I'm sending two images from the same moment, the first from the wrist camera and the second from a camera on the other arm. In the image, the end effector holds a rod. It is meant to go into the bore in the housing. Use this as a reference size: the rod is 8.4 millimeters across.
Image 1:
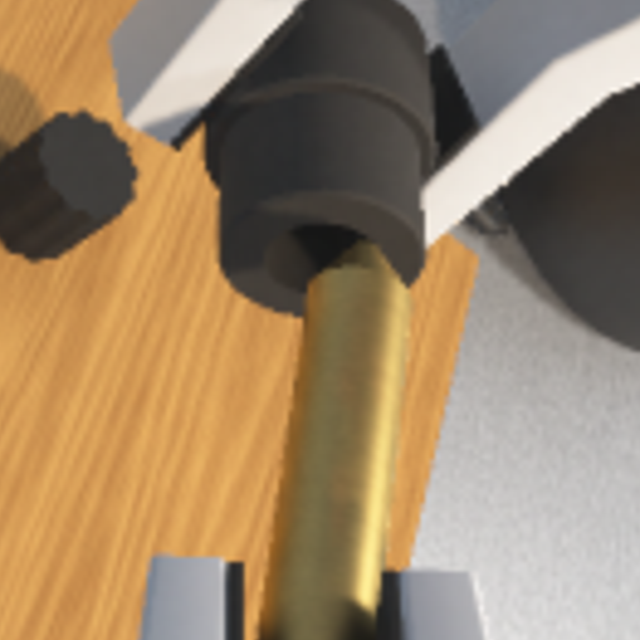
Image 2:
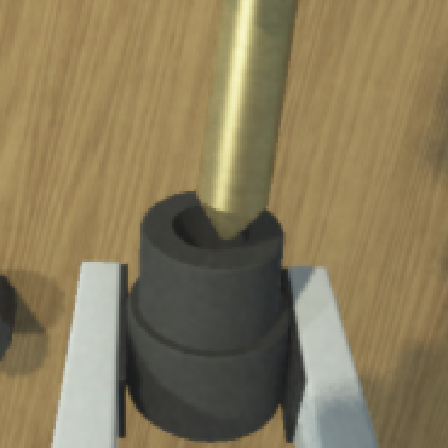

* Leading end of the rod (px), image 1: [365, 248]
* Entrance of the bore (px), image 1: [321, 260]
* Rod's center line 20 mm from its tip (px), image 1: [339, 460]
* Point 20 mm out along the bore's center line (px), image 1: [326, 462]
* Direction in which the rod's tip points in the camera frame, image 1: [0.20, -0.75, 0.63]
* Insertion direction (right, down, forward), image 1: [0.07, -0.73, 0.68]
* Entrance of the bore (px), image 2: [212, 226]
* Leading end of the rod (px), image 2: [227, 236]
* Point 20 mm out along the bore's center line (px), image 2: [220, 80]
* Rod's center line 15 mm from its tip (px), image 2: [243, 115]
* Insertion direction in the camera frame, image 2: [-0.01, 0.93, 0.36]
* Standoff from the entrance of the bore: 0.0030 m
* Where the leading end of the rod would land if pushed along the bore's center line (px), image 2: [225, 258]
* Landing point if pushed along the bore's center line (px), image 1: [364, 219]
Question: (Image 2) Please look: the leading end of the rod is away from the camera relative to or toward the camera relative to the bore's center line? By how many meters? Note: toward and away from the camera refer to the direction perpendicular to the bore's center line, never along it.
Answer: 0.0063 m toward
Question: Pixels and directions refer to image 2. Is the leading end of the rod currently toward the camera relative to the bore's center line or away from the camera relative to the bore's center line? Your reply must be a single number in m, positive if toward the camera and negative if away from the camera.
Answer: 0.0063
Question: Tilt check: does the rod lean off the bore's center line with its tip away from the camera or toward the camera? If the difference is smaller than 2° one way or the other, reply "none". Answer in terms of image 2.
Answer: Toward
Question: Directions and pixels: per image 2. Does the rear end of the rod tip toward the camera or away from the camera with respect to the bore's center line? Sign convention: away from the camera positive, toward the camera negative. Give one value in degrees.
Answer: 7
